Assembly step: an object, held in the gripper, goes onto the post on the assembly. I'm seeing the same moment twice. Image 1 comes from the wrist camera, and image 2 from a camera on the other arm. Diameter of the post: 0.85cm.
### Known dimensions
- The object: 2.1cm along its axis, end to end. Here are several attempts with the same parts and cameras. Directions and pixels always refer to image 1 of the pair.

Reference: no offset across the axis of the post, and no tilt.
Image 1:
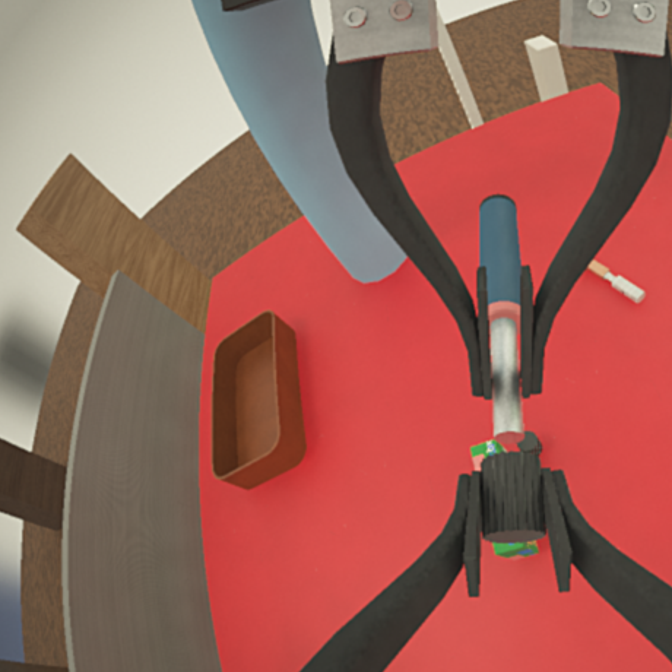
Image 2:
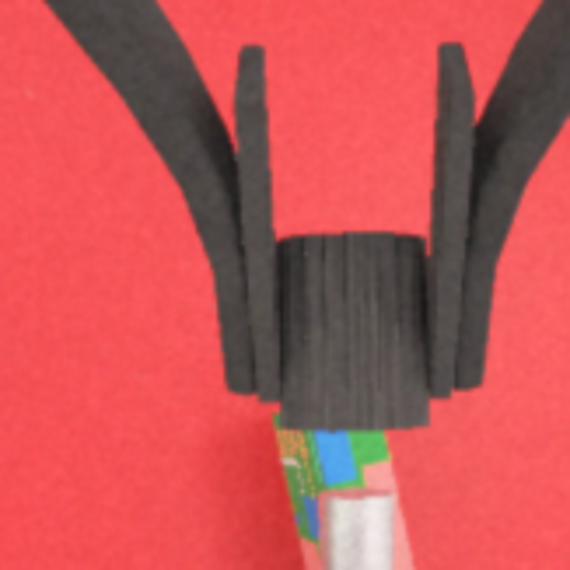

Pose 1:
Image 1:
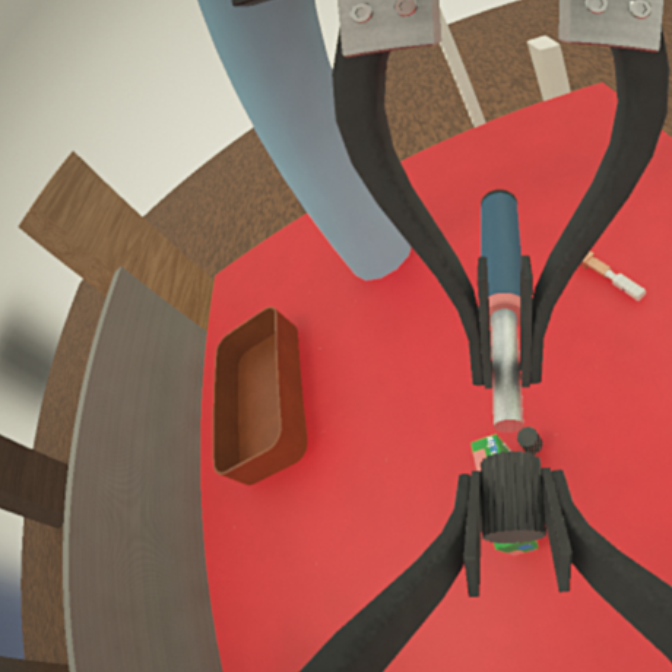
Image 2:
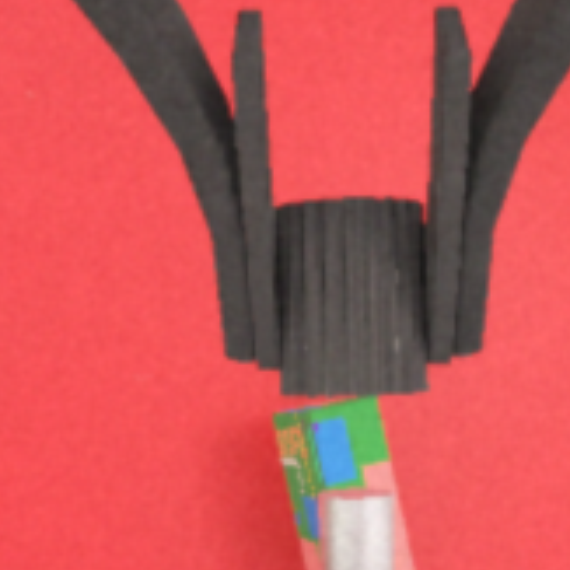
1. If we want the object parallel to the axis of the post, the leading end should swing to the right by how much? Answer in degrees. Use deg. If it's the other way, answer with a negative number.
0
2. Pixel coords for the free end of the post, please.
[508, 426]

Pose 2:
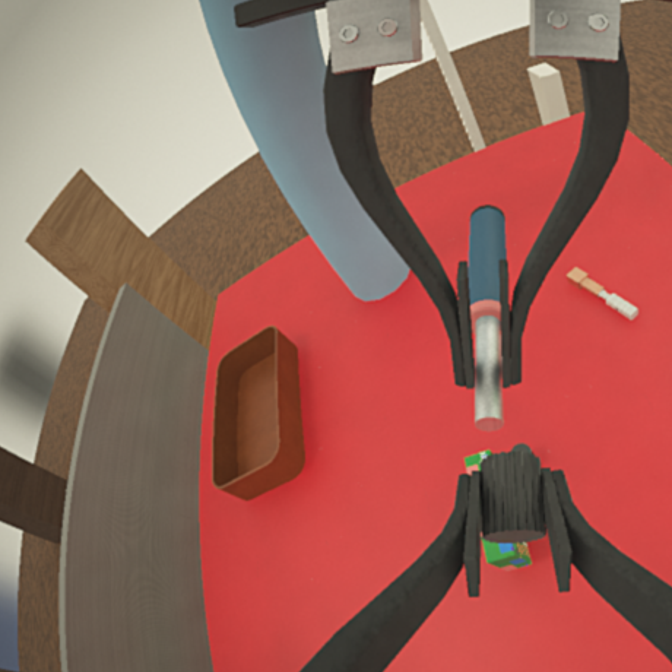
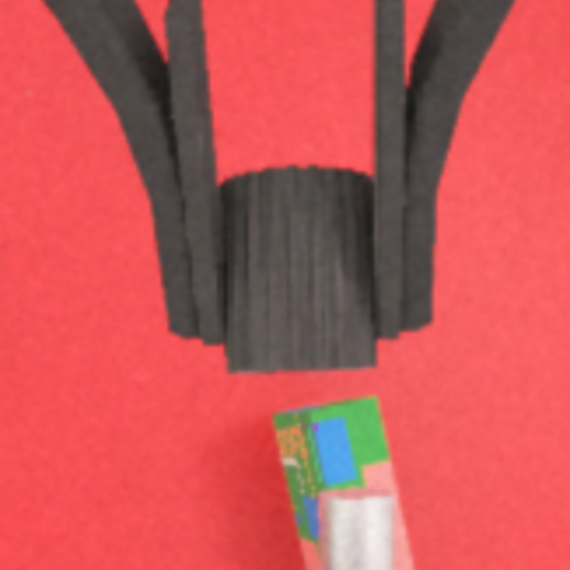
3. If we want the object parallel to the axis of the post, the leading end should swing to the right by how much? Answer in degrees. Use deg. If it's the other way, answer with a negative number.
1
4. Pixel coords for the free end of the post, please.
[489, 424]

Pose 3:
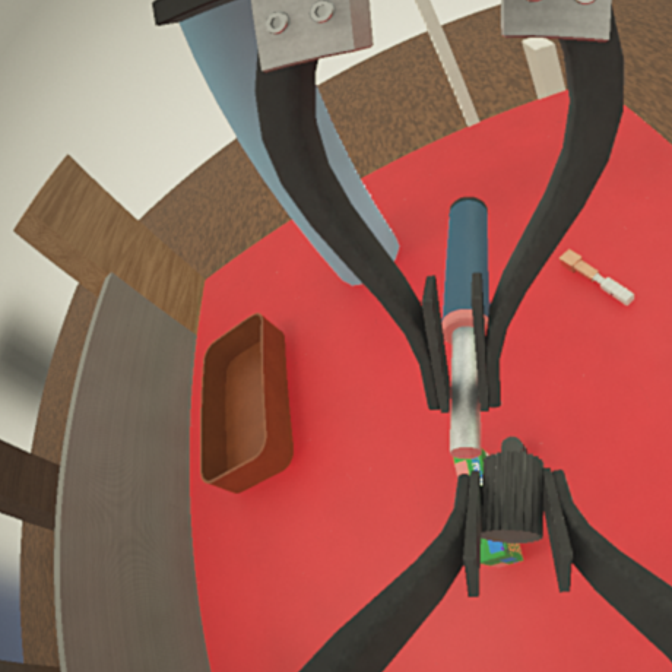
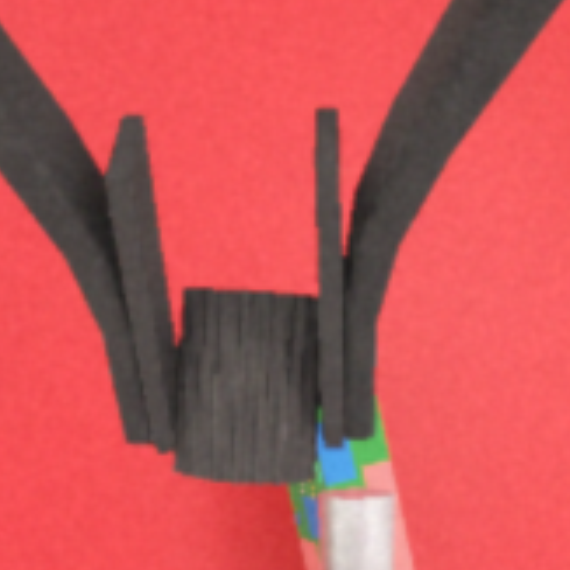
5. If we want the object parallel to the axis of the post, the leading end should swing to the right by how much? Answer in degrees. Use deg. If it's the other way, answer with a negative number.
-5
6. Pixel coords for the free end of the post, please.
[465, 453]

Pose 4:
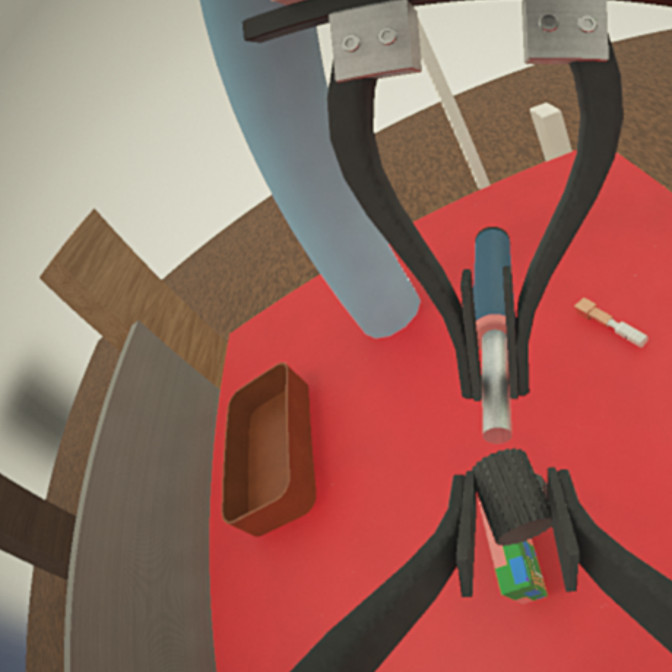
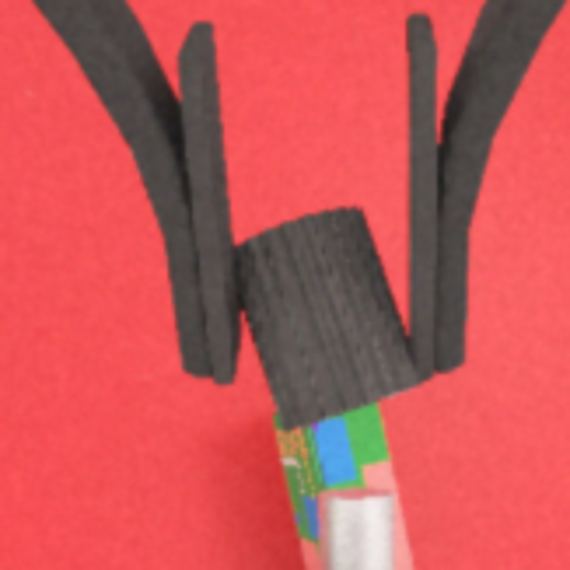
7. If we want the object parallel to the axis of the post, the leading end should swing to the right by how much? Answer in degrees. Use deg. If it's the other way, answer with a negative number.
18
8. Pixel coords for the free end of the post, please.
[497, 435]
